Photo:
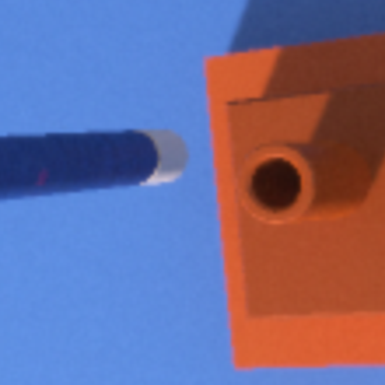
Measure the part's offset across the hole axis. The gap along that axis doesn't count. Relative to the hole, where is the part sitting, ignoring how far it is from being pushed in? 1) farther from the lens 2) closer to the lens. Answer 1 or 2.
1

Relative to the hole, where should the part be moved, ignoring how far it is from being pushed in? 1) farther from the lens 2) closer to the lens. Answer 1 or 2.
2

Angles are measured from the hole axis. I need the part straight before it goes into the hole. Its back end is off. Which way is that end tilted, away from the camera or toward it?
Toward the camera.

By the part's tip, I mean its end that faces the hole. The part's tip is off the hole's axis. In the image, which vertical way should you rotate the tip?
Down

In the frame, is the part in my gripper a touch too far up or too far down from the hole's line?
up

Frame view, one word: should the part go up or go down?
down

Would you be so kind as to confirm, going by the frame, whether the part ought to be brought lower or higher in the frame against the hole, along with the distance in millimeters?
Lower, 5 mm
